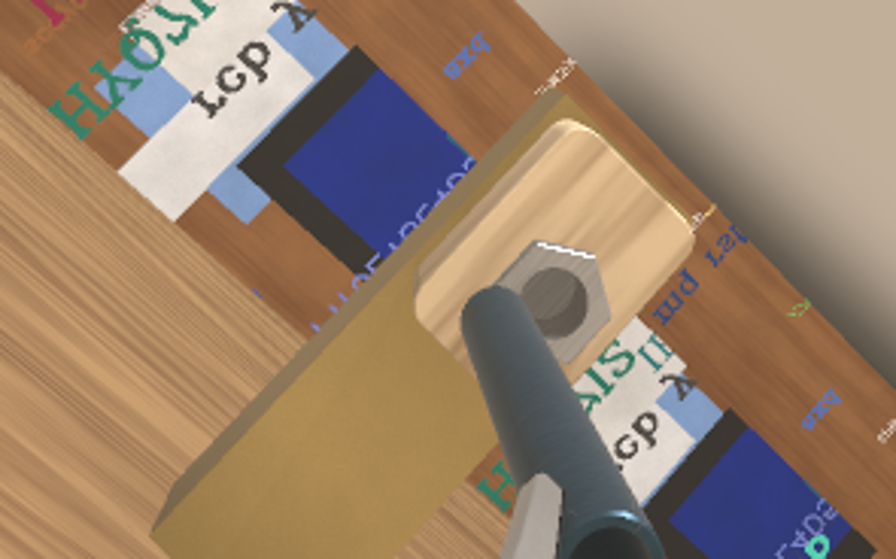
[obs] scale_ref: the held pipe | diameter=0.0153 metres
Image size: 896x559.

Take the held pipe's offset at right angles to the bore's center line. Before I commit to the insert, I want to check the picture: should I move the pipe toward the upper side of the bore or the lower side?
Move it toward the upper side in the picture.
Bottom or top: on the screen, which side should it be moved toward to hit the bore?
top
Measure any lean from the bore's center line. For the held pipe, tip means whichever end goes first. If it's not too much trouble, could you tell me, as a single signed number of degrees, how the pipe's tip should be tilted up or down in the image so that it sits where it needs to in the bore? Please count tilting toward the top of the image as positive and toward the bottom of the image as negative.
-2°
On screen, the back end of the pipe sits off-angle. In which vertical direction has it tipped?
Down
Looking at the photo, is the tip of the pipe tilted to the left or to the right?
To the left.
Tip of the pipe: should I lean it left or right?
Right.
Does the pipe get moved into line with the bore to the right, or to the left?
right
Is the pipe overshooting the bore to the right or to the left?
left
